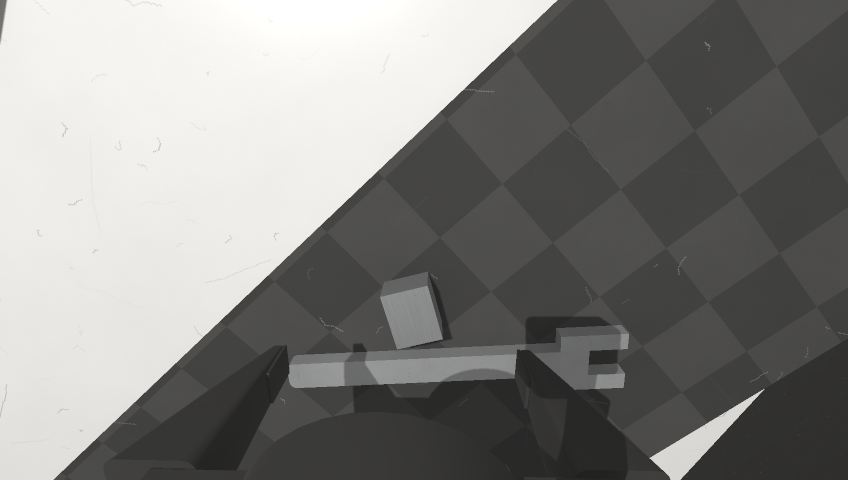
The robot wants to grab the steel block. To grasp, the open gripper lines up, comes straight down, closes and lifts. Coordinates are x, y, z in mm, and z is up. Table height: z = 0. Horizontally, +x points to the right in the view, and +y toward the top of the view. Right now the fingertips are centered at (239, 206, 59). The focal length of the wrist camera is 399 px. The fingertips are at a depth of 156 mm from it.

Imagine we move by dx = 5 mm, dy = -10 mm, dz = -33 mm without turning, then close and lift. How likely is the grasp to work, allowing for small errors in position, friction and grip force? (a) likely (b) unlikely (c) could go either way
b
